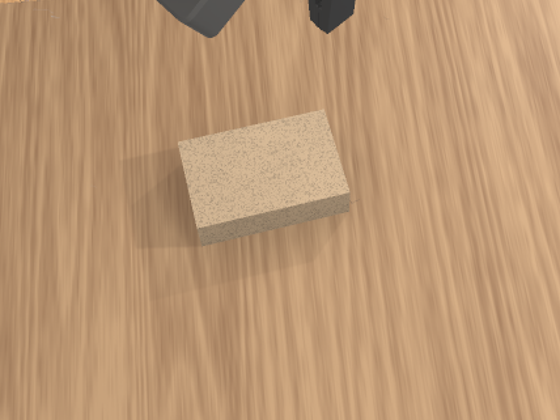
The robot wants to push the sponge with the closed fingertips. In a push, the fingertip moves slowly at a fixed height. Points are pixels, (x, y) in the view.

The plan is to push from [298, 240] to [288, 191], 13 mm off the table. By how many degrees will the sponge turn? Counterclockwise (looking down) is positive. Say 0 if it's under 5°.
20
